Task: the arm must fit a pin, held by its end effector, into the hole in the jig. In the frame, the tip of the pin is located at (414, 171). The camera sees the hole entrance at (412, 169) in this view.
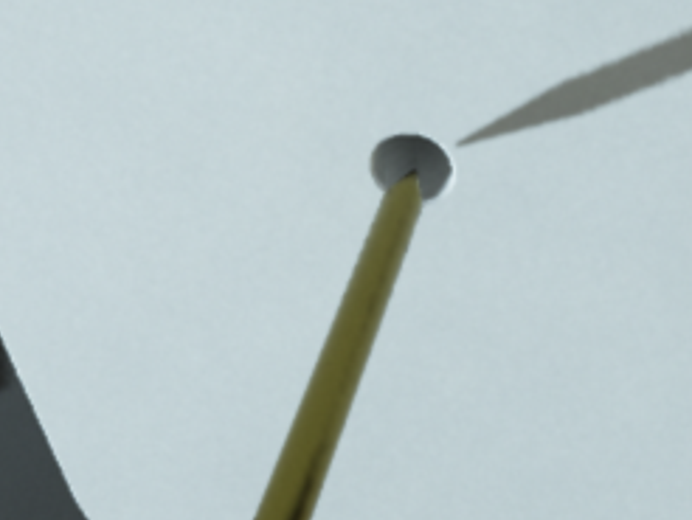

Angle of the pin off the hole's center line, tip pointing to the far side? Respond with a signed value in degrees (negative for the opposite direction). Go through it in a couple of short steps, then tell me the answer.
If it were straight, the pin would be seen about 34° from end-on
It's seen about 33° from end-on
Its rear end leans 34 - 33 = 1° to the near side, so its tip points to the far side
Answer: +1
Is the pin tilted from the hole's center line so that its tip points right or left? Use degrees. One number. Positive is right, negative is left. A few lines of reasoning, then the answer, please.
Tip at (414, 171)
30 mm back along its center line: (304, 460)
If it were straight, that would be at (334, 484)
The difference has a component of 34.5 px left
At about 19.14 px/mm, that's 34.5 / 19.14 = 1.8 mm
Its rear end leans asin(1.8 / 30) = 3° that way, so its tip points right
Answer: +3
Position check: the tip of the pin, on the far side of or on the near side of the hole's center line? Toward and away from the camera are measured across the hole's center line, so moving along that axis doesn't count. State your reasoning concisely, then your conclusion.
Tip at (414, 171), hole at (412, 169)
Gap along the axis ≈ 1.5 mm
Pushed straight in, it lands at (417, 159)
Its miss has a component of 10.5 px to the near side
Scale that way ≈ 12.11 px/mm
Offset = 10.5 / 12.11 = 0.9 mm
Answer: near side
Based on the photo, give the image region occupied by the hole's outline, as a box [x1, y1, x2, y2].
[373, 135, 452, 203]
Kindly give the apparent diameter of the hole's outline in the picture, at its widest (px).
81 px
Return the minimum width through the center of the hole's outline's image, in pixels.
66 px
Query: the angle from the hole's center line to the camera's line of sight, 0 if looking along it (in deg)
34°
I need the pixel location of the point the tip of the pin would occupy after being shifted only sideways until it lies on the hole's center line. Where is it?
(409, 181)
